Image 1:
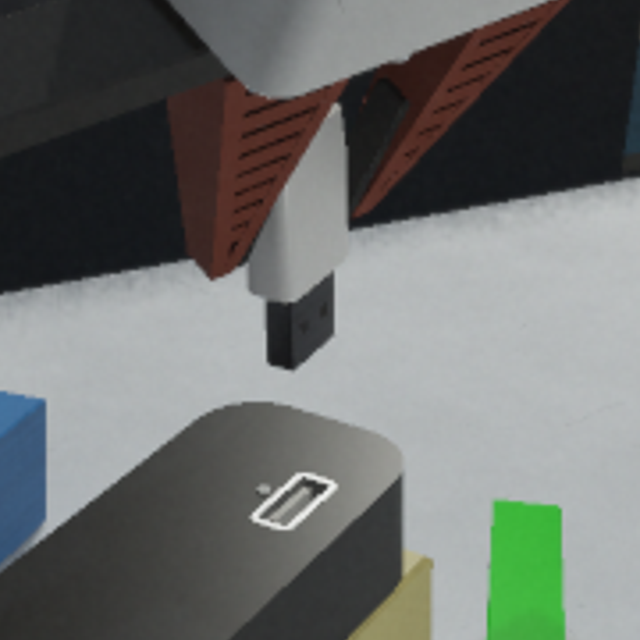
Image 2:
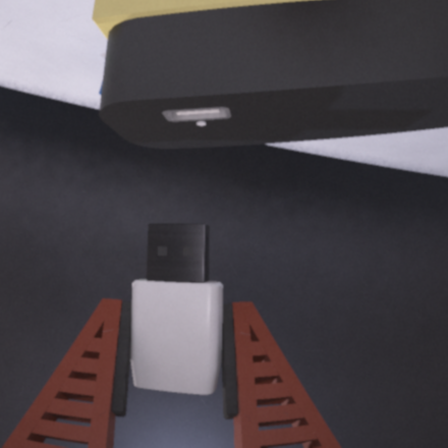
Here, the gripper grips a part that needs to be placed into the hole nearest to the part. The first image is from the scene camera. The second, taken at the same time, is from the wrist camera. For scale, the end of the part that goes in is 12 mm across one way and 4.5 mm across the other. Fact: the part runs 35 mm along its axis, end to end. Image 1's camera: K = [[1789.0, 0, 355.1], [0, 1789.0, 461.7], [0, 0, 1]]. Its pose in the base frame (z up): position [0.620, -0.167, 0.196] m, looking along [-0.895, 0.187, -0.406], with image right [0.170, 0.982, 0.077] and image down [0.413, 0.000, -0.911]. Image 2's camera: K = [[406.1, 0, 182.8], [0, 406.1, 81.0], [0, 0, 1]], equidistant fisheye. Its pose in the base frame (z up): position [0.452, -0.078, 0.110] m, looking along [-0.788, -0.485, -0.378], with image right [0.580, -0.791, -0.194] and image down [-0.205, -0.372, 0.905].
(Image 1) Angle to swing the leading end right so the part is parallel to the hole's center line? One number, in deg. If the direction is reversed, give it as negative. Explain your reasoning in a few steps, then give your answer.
Leading end at (301, 350)
20 mm back along its center line: (297, 223)
If it were straight, that would be at (297, 223)
The difference has a component of 0.0 px right
At about 7.3 px/mm, that's 0.0 / 7.3 = 0.0 mm
Its rear end leans asin(0.0 / 20) = 0° that way
So: 0

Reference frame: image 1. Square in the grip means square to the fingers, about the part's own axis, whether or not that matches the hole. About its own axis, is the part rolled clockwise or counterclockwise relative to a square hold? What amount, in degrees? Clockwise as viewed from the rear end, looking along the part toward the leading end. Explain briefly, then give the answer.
Across its leading end, its midline runs from (288, 347) to (315, 354)
Square in the fingers, that would run from (290, 345) to (312, 355)
So it's rolled about 16° counterclockwise
So: 16° counterclockwise

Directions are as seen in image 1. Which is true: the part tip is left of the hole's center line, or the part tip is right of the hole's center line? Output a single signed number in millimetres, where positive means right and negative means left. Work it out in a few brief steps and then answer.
Leading end at (301, 350), hole at (294, 501)
Gap along the axis ≈ 24.0 mm
Pushed straight in, it lands at (306, 489)
Its miss has a component of 13.0 px right
Scale that way ≈ 6.68 px/mm
Offset = 13.0 / 6.68 = 1.9 mm
So: +1.9

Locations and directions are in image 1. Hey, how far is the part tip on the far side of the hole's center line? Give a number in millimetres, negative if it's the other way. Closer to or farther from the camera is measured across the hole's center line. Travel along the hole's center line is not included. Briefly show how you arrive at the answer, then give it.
Image 1: leading end at (301, 350), hole at (294, 501)
Image 2: leading end at (178, 224), hole at (197, 114)
Let g be the gap along the axis, d the offset away from image 1's camera, and s the offset to the right in image 1
s ≈ 1.9 mm
In image 1 it looks 21.5 mm out along the axis: 0.83 g + 0.56 d = 21.5
In image 2 it looks -3.5 mm across the axis (right is positive): -0.71 d - 0.71 s = -3.5
Solving: g = 23.9 mm, d = 3.0 mm
So: +3.0

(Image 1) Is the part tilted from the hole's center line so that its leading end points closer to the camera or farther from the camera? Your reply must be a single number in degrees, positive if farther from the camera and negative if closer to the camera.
0
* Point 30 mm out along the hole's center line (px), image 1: (286, 323)
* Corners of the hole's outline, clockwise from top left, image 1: (256, 517), (302, 476), (331, 485), (285, 527)
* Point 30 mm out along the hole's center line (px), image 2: (195, 253)
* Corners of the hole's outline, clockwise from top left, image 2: (166, 112), (224, 108), (227, 116), (172, 120)
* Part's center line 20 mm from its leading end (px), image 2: (176, 319)
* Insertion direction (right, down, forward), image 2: [0.02, -0.91, 0.42]
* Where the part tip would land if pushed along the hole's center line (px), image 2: (181, 115)
